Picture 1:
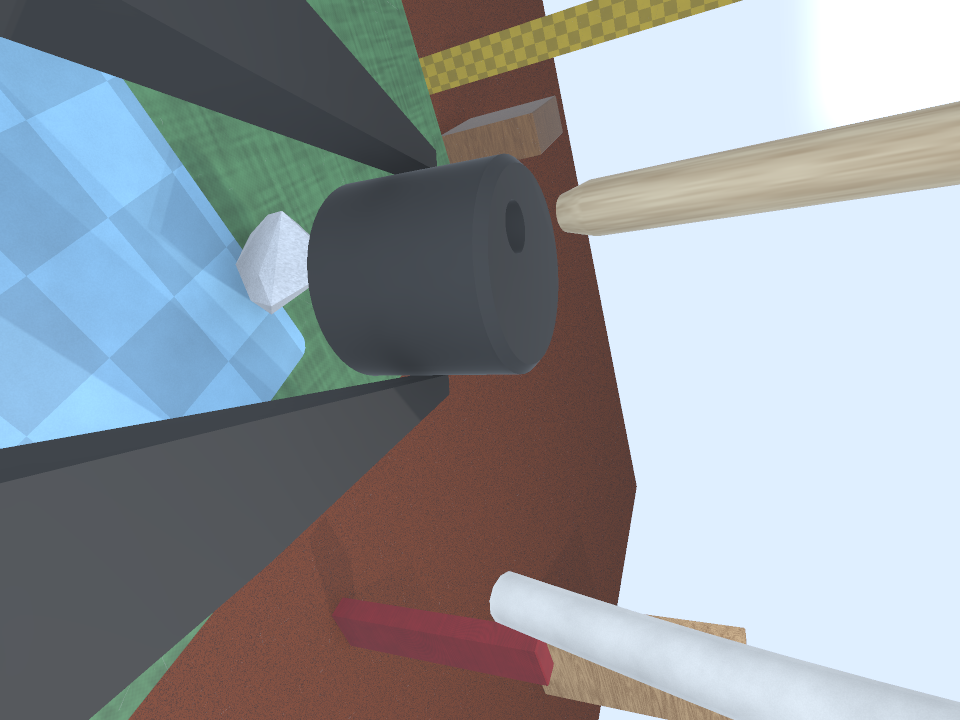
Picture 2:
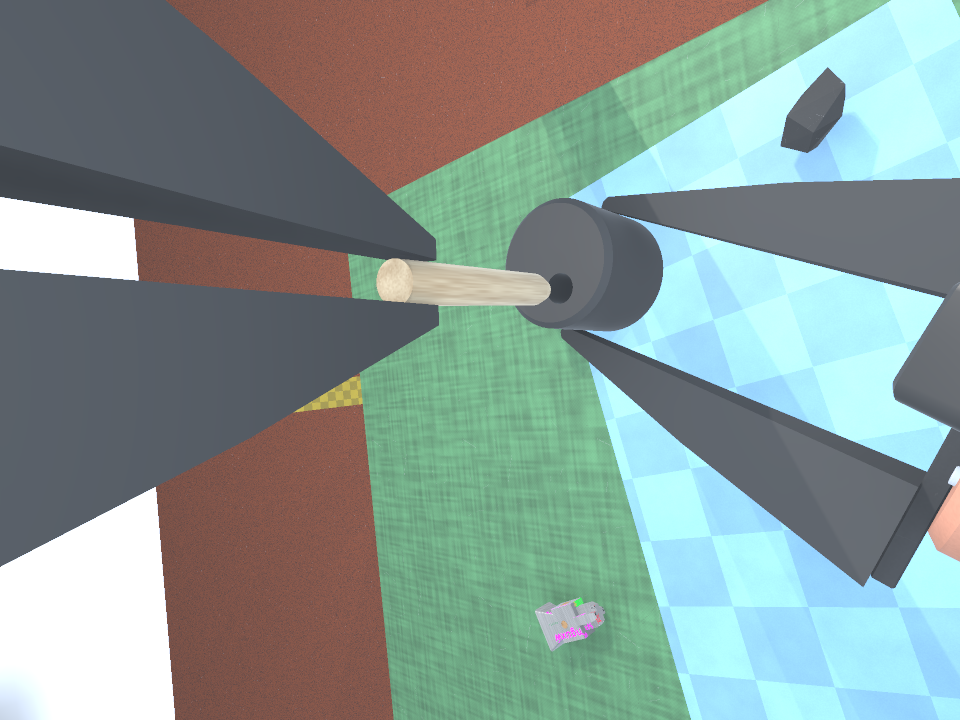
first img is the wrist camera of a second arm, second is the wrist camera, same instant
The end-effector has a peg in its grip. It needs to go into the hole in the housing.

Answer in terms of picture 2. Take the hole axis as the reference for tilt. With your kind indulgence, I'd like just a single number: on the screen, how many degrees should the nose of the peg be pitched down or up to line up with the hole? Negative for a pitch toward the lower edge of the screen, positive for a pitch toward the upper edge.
-2°
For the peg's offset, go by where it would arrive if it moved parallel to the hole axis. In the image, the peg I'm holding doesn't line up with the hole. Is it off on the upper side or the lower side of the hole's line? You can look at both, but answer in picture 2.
lower
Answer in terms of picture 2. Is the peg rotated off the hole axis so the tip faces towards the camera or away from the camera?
away
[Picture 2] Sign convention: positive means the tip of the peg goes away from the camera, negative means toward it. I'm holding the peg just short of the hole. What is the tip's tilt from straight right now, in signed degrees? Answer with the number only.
12
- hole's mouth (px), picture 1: (515, 227)
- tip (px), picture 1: (565, 213)
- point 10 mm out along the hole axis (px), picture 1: (562, 220)
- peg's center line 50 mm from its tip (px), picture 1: (869, 159)
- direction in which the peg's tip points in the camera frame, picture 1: [-0.79, 0.00, 0.61]
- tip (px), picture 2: (540, 289)
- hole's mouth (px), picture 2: (559, 288)
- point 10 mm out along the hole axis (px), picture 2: (543, 286)
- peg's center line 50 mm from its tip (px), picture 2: (463, 285)
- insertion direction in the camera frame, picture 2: [0.68, -0.01, 0.74]
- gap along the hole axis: 0.0108 m
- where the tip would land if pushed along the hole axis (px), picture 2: (558, 292)
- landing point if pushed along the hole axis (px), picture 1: (515, 220)
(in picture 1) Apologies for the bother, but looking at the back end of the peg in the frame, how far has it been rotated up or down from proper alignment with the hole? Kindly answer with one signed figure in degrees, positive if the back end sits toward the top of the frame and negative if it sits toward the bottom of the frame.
+2°
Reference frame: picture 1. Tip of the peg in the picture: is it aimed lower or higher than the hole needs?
lower
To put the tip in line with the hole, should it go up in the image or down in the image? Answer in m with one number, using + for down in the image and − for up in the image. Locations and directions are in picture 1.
0.0014
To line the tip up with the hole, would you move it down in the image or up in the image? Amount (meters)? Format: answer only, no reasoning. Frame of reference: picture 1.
down, 0.0014 m
